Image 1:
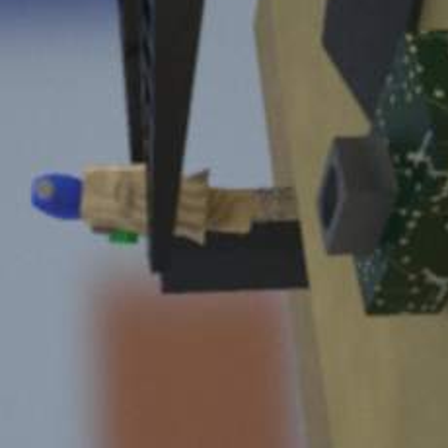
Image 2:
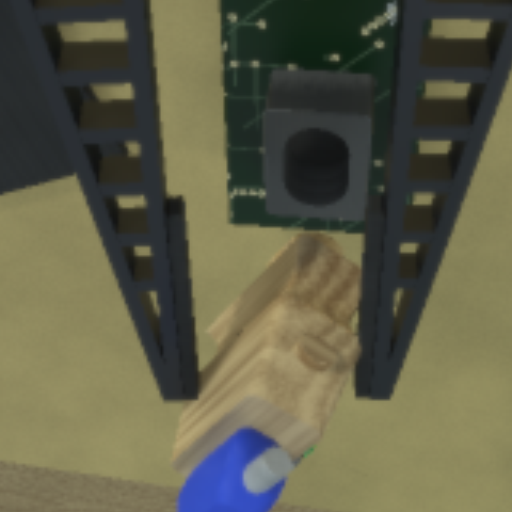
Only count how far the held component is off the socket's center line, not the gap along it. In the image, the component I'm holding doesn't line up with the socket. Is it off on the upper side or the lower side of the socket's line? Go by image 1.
lower

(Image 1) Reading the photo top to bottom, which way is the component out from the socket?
Toward the bottom

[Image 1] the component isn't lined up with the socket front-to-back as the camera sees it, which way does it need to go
forward, toward the camera

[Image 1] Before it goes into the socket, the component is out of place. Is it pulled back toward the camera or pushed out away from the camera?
Pushed out

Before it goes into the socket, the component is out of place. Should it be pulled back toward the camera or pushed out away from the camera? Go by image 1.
Pulled back

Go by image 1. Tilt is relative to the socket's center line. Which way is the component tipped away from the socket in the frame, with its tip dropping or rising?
dropping

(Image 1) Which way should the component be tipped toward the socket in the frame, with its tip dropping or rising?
rising

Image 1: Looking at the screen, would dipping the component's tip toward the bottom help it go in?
No

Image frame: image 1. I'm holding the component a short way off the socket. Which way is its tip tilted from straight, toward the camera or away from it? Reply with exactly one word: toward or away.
toward

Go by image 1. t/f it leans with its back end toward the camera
false
